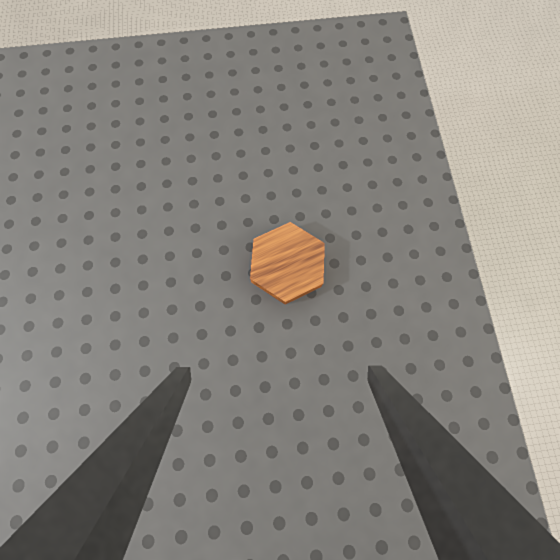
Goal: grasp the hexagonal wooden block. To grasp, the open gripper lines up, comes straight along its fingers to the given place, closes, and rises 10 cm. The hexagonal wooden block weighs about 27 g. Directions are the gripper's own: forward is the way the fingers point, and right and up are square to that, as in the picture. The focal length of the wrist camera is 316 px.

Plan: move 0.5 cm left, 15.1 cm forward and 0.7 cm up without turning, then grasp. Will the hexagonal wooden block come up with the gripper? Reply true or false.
false
